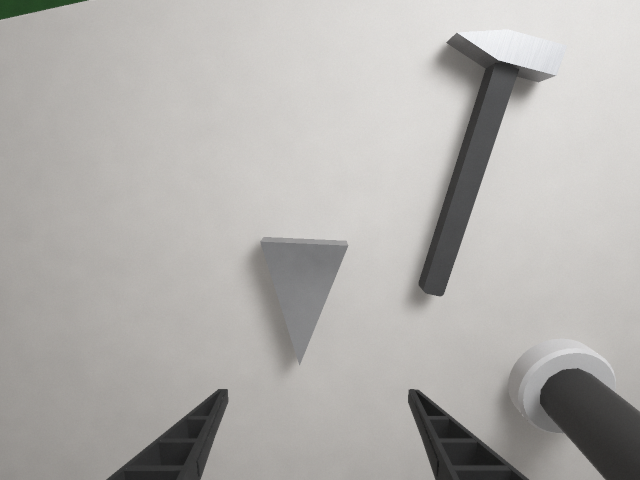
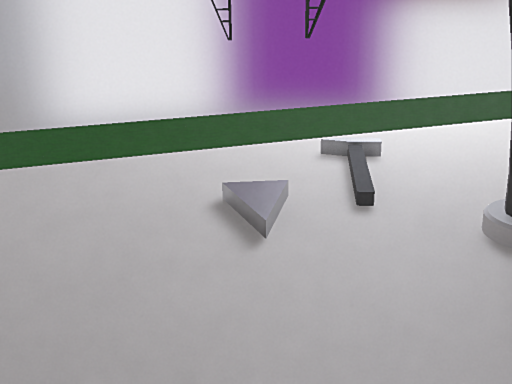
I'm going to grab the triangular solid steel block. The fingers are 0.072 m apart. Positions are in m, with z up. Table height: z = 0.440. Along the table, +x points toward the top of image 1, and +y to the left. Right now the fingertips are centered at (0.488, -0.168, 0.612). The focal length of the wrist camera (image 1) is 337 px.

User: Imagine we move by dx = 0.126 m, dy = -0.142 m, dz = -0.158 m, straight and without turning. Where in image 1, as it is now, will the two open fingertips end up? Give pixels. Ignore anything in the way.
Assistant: (455, 117) and (547, 117)

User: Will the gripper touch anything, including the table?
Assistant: No

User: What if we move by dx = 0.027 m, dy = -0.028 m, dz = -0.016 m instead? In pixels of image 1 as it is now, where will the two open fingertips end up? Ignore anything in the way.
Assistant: (300, 314) and (467, 314)

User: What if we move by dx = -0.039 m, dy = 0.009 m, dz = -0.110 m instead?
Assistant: (258, 342) and (354, 342)

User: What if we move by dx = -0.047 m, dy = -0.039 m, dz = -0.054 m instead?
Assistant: (323, 404) and (445, 404)

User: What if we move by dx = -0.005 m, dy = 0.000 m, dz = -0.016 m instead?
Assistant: (238, 382) and (398, 382)
